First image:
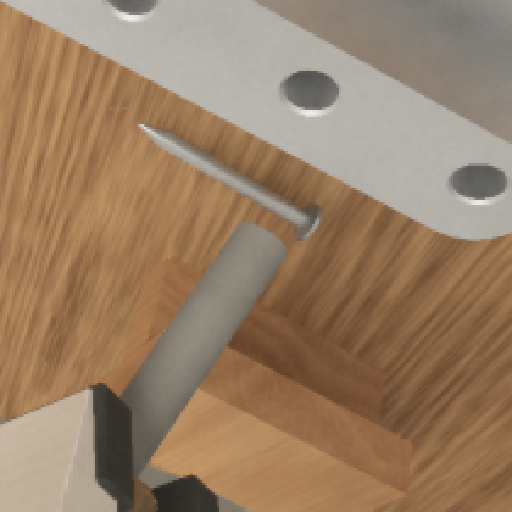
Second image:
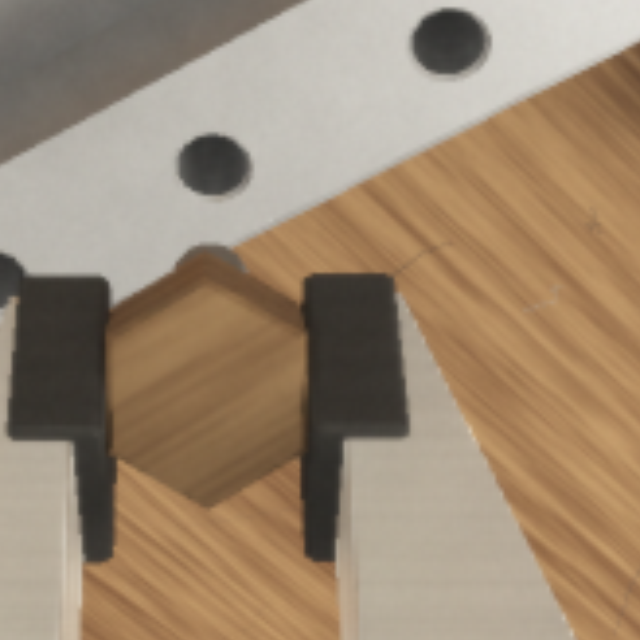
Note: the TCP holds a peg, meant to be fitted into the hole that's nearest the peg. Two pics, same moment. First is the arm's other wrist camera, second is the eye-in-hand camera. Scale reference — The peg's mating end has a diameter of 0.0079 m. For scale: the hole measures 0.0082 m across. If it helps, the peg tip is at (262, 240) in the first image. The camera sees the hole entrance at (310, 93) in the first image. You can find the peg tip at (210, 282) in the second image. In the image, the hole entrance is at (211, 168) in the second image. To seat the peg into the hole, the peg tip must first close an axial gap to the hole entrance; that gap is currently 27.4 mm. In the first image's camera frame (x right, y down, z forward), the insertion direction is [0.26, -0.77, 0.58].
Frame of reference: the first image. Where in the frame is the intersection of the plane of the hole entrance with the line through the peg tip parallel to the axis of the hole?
(291, 100)
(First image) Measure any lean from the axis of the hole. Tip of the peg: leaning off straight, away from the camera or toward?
Toward
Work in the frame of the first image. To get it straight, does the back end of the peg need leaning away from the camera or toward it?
Toward the camera
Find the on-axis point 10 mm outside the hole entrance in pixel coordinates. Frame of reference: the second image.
(212, 215)
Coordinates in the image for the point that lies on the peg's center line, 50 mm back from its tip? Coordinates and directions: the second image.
(206, 389)
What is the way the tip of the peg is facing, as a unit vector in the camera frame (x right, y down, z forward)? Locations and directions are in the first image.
[0.57, -0.78, 0.27]
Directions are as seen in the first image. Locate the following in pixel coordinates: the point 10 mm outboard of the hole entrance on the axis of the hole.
(300, 141)
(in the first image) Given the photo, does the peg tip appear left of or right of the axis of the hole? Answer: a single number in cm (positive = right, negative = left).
-0.25
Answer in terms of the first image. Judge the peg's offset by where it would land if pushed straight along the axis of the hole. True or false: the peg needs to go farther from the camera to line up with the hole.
False
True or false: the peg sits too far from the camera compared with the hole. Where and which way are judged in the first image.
True
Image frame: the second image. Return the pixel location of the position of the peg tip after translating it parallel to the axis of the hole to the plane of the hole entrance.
(209, 144)
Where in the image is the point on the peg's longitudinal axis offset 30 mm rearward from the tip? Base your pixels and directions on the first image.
(140, 418)
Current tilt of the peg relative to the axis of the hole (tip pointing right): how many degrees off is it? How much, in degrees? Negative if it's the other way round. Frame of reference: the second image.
0
